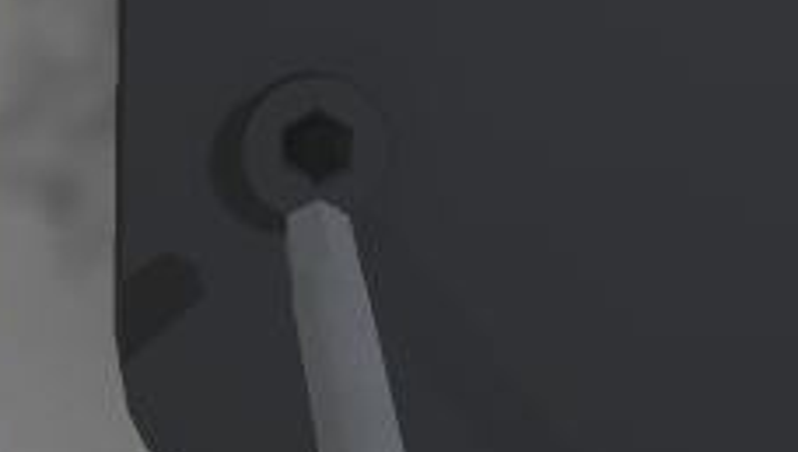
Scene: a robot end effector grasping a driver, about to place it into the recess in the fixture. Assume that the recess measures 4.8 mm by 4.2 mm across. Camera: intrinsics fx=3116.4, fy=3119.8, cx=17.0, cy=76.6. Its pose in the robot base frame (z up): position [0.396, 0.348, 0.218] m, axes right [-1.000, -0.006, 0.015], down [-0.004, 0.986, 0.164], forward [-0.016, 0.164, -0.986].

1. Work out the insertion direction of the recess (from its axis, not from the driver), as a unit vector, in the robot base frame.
[0.00, 0.00, -1.00]

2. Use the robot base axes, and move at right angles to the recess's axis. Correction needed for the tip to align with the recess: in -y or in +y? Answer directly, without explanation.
-y

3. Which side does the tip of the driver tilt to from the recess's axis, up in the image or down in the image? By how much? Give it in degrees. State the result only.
11° up

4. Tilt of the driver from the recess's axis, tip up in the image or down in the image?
Up

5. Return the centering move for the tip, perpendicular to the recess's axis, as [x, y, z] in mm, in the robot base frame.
[-0.7, -3.8, 0.0]

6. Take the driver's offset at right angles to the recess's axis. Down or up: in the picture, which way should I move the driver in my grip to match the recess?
up

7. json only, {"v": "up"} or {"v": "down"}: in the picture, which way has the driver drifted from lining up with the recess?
{"v": "down"}

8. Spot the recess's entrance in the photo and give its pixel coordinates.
(315, 149)

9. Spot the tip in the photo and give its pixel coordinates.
(316, 230)

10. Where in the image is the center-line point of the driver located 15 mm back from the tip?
(337, 331)

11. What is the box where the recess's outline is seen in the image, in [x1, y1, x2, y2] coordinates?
[283, 116, 346, 183]

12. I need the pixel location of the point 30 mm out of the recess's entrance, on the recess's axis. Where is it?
(372, 248)

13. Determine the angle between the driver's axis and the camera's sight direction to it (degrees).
24

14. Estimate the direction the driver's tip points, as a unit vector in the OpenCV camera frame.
[0.01, -0.36, 0.93]

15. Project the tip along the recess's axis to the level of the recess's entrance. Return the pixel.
(304, 205)

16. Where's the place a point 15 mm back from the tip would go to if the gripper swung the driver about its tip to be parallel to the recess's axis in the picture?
(344, 284)
